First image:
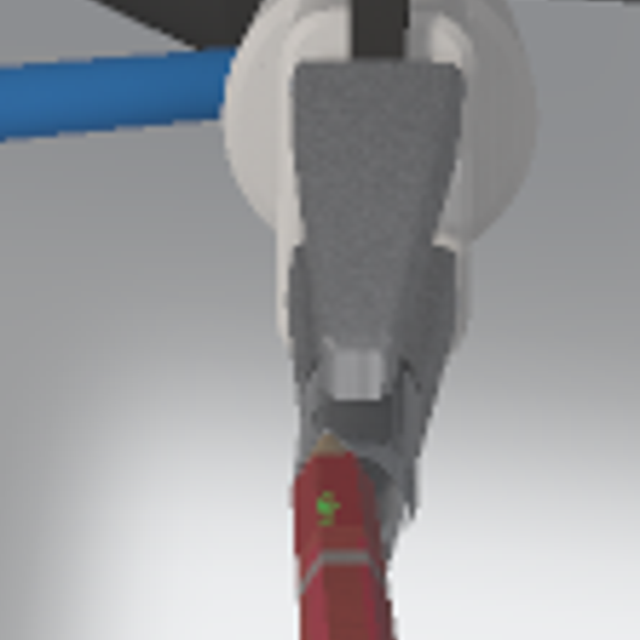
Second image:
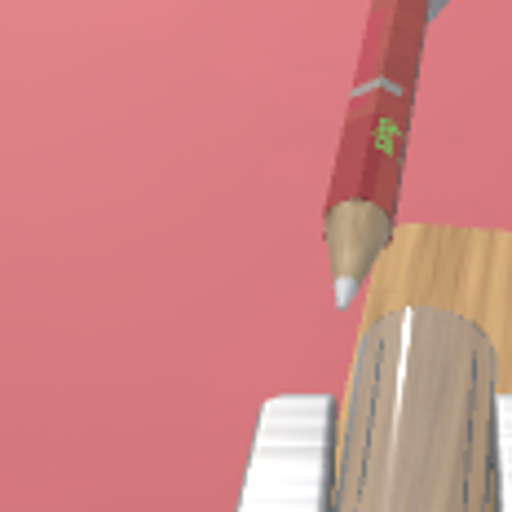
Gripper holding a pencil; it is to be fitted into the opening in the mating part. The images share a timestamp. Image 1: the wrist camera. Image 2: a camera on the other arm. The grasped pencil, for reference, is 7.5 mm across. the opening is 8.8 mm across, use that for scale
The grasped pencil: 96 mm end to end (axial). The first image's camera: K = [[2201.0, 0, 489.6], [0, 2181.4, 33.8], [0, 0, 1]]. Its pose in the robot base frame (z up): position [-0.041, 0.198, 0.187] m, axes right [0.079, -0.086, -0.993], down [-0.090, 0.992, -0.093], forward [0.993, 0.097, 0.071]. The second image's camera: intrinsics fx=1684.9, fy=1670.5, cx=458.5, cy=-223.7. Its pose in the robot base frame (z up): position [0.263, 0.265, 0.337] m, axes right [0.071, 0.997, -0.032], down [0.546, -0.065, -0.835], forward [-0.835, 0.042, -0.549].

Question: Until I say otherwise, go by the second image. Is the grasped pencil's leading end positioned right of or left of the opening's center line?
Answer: left
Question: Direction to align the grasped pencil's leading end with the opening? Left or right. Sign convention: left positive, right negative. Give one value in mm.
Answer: -8
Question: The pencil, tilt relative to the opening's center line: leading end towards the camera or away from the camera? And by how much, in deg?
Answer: 5° towards
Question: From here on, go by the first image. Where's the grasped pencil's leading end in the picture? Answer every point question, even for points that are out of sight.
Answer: (327, 432)
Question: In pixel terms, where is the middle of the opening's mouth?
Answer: (354, 498)
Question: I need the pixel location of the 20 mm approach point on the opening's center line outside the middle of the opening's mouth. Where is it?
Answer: (348, 595)
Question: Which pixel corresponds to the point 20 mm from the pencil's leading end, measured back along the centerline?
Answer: (336, 526)
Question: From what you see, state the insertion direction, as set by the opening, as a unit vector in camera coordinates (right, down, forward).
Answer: [-0.03, -0.23, 0.97]
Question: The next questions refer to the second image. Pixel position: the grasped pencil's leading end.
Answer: (342, 308)
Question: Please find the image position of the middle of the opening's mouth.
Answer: (427, 355)
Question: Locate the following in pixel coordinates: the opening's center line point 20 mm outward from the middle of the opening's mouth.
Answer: (443, 205)
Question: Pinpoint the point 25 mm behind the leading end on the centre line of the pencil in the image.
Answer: (373, 149)
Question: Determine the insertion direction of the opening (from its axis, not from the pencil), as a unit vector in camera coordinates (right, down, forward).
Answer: [-0.06, 0.44, -0.89]
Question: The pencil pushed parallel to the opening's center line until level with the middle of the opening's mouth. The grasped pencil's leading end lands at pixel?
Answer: (338, 327)
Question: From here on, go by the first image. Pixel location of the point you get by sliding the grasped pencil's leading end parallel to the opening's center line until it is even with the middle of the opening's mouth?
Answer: (328, 422)
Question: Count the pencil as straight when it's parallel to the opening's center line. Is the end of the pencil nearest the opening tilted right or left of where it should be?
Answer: left
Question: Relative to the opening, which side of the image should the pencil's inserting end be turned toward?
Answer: Right
